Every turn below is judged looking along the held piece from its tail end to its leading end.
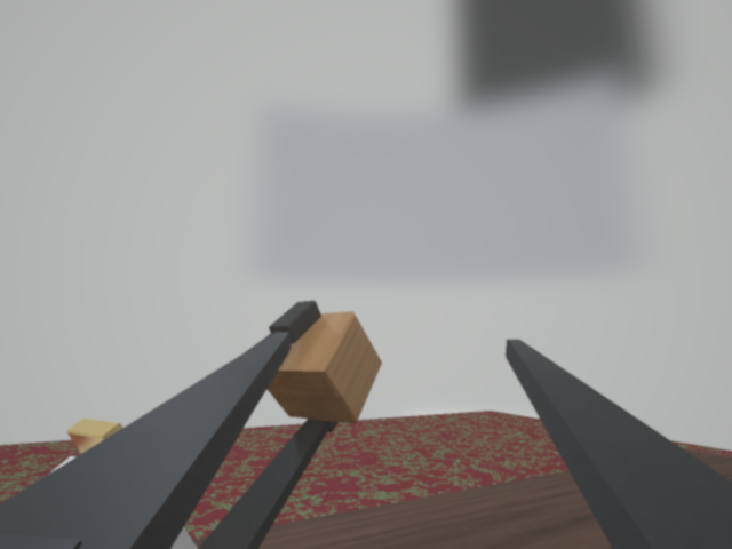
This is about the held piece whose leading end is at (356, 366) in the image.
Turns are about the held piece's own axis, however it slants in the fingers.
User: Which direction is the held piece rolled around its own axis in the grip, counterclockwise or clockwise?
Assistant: clockwise

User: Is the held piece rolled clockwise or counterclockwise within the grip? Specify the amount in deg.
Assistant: 13.2 deg clockwise
